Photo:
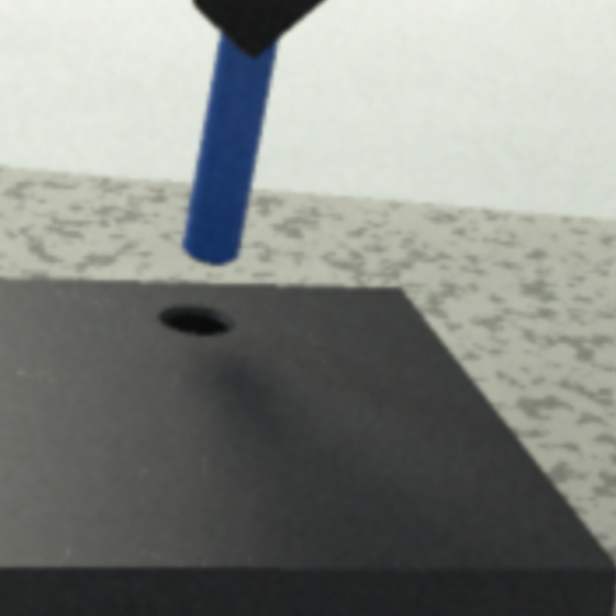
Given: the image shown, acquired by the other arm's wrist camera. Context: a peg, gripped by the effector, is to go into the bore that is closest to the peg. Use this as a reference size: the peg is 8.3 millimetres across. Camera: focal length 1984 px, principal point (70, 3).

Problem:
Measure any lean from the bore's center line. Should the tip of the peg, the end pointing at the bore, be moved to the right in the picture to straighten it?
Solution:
Yes
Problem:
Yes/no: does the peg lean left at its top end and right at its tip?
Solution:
no
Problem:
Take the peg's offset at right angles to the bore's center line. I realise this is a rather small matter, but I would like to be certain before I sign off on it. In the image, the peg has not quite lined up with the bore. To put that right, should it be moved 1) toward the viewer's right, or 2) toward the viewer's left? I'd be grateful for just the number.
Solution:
2
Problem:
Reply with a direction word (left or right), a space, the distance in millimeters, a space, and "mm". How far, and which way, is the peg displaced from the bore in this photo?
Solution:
right 1 mm
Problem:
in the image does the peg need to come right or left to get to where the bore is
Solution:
left
